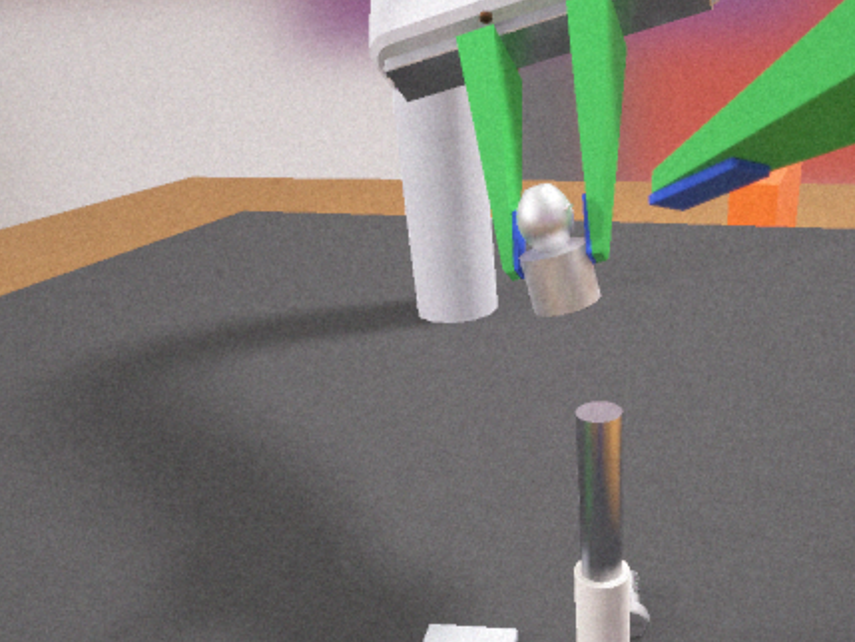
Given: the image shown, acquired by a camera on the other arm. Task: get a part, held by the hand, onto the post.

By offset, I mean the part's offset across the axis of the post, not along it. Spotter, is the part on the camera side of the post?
No
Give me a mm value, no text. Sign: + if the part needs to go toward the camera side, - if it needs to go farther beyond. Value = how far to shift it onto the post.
25.7
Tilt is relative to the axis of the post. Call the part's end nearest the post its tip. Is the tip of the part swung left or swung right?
It's swung right.
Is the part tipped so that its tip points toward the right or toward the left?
Its tip points toward the right.
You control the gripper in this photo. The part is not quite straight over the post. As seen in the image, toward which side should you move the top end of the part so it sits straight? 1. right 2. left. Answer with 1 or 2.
1
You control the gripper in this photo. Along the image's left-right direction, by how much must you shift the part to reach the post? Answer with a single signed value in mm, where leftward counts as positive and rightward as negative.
-9.7 mm
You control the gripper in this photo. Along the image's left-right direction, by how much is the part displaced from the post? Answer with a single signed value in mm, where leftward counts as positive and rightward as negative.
+9.7 mm
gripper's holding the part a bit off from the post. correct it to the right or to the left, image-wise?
to the right
